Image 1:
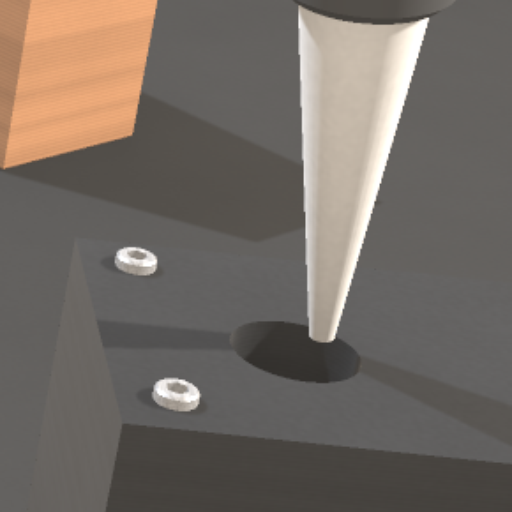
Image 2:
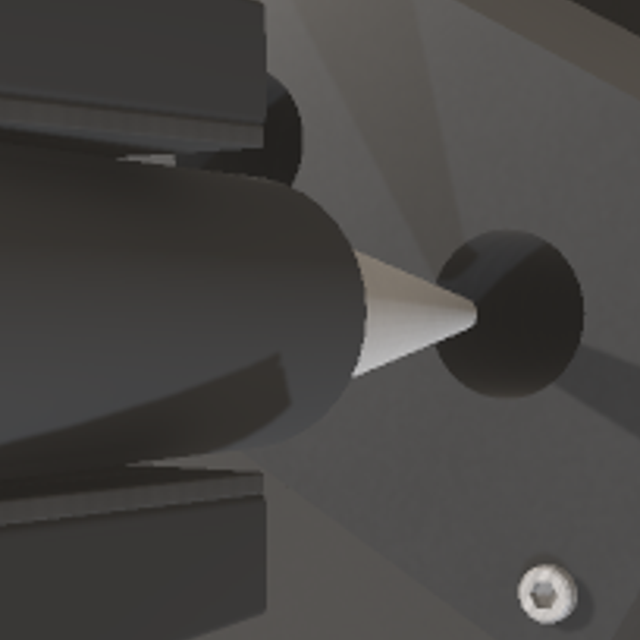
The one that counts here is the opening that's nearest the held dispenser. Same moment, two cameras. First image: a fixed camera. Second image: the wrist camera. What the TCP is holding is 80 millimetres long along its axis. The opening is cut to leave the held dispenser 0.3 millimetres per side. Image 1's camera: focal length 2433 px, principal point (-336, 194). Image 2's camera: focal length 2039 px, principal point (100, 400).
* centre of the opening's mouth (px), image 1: (295, 351)
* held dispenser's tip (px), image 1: (321, 336)
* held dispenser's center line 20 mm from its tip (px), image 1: (345, 149)
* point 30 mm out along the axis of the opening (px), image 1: (361, 58)
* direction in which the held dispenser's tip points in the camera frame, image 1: [0.02, 0.89, 0.46]
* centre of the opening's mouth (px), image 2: (505, 314)
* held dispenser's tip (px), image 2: (461, 314)
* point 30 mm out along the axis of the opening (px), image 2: (286, 315)
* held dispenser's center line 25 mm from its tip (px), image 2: (322, 313)
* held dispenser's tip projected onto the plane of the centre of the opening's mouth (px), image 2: (469, 314)
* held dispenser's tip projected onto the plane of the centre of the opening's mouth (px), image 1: (319, 347)
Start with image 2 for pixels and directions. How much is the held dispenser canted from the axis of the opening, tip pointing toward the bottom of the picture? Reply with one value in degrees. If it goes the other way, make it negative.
0.2
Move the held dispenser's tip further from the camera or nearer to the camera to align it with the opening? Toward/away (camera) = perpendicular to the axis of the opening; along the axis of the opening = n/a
nearer
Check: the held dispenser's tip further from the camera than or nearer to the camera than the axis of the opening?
further
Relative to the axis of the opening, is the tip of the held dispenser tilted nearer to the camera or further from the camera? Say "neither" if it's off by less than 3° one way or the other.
further
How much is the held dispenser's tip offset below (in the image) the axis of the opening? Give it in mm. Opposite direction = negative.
0.0
